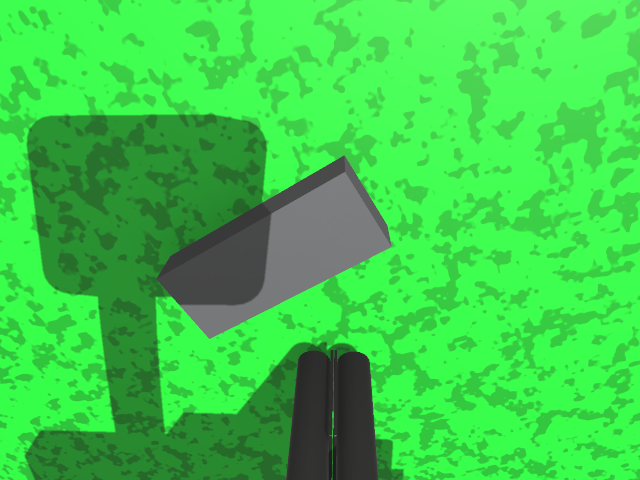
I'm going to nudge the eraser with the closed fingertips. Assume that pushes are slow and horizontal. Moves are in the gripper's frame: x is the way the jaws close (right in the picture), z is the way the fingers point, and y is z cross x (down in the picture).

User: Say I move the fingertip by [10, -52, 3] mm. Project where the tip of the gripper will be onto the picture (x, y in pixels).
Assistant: [381, 197]

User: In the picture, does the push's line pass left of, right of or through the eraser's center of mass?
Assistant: Right of it

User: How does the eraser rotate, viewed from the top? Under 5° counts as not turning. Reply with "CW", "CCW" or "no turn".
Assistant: CCW

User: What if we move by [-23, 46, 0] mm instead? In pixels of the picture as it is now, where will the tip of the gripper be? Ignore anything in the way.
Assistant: [261, 477]
